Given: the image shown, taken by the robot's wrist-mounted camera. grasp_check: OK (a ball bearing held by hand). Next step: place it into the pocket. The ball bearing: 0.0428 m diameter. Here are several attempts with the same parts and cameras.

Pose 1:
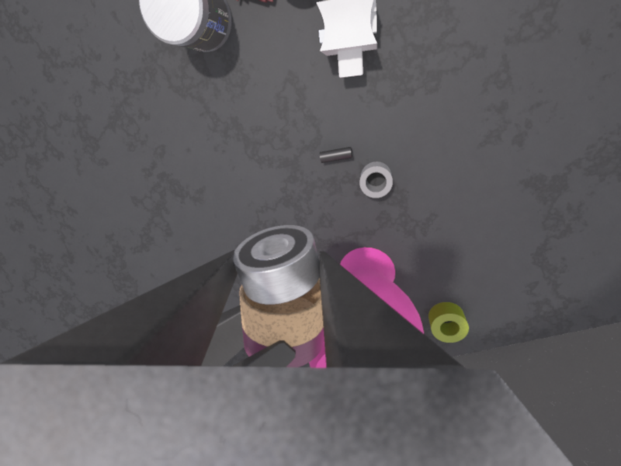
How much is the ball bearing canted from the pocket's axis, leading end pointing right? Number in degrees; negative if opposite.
+13

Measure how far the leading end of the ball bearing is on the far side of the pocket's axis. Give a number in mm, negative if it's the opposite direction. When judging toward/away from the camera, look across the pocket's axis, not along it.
-3.9
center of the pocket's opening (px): x=283, y=288
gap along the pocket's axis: 10.1 mm

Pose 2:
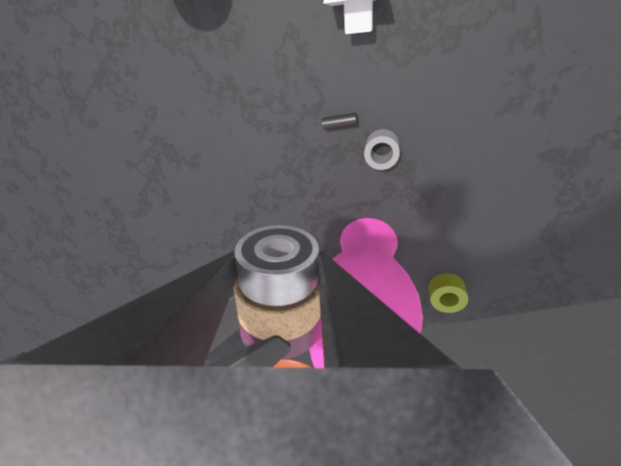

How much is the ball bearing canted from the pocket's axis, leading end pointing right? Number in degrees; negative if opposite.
0

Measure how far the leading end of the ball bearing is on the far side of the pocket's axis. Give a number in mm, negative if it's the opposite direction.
0.0
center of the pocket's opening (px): x=278, y=279
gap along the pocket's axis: 2.3 mm

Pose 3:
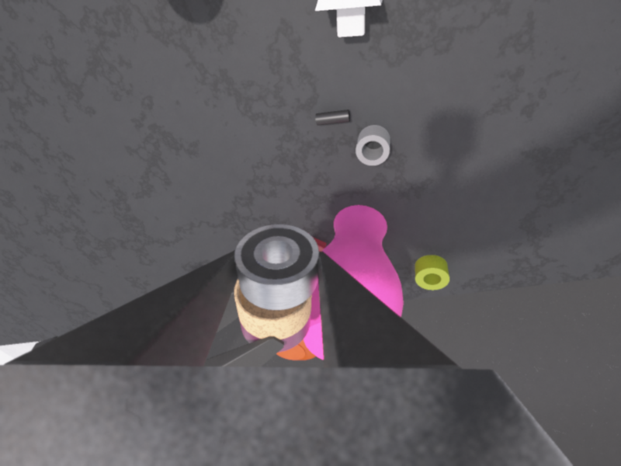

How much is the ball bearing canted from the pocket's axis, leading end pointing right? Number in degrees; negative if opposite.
0

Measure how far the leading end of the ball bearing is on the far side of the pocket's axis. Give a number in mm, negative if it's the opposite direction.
-13.7
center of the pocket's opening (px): x=273, y=287
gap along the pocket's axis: 26.0 mm
